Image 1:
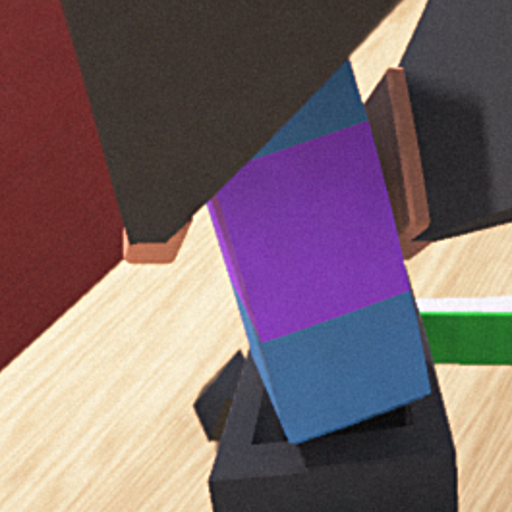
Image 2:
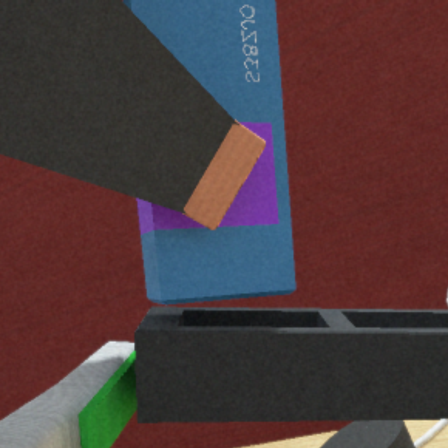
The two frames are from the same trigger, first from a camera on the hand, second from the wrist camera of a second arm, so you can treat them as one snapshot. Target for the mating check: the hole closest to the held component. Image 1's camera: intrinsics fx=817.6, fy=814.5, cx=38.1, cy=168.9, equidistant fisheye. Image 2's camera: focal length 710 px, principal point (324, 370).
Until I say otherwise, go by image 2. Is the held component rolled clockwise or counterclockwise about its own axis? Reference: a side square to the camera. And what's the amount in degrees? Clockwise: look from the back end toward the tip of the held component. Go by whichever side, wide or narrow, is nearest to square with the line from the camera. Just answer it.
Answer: counterclockwise, 13.9°
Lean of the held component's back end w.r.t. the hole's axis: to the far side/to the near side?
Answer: far side
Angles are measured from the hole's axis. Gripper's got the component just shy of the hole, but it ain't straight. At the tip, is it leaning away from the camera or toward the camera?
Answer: Toward
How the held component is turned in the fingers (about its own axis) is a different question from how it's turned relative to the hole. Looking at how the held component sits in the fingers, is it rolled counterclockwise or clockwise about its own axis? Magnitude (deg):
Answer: clockwise, 2.8°
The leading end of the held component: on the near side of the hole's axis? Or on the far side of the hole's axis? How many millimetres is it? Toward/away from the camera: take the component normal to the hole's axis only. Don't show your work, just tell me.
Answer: near side, 1 mm
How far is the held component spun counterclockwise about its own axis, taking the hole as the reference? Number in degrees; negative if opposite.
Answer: 14.9
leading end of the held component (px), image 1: (333, 377)
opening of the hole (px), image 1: (333, 386)
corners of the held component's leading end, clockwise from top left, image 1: (260, 359), (360, 324), (421, 398), (297, 443)
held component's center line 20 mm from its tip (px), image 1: (298, 242)
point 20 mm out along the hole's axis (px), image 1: (315, 255)
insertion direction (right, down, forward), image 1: [0.22, 0.97, 0.09]
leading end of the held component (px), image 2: (220, 298)
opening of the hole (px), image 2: (253, 318)
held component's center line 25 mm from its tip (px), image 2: (210, 180)
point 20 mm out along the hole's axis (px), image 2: (253, 226)
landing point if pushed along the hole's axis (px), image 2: (220, 318)
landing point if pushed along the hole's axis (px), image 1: (337, 406)
